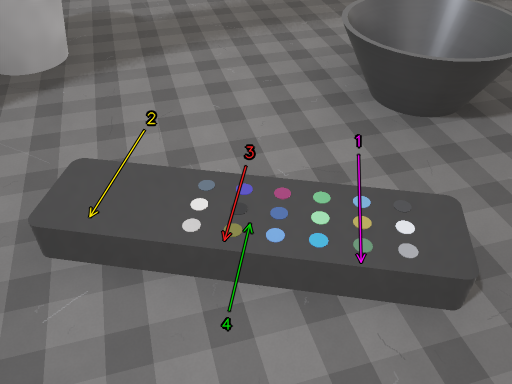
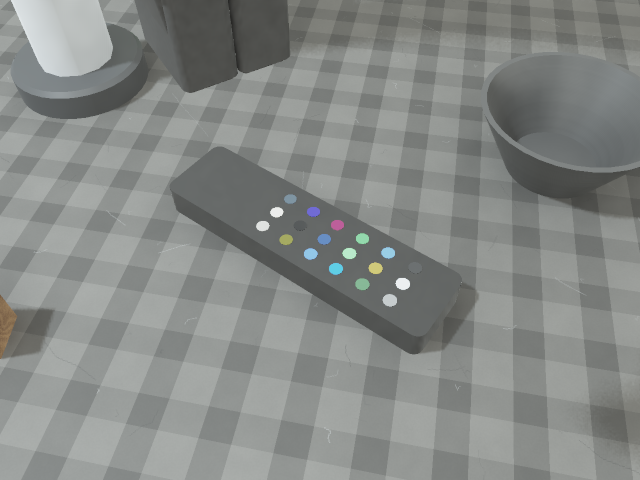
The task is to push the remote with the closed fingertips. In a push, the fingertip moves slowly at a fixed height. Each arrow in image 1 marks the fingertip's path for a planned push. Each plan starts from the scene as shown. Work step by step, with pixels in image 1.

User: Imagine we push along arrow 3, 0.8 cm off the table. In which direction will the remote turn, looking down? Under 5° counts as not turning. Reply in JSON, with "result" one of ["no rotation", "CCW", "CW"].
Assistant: Center of mass: (249, 226)
Path: (245, 166) to (224, 240)
Looking along the push, its line passes 0.8 cm right of the center of mass.
Pushing on the right turns it counterclockwise.
Answer: {"result": "CCW"}

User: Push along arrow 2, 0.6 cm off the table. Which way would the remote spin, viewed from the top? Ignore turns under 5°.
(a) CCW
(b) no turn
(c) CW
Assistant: Center of mass: (249, 226)
Path: (144, 130) to (89, 216)
Looking along the push, its line passes 6.8 cm right of the center of mass.
Pushing on the right turns it counterclockwise.
Answer: a
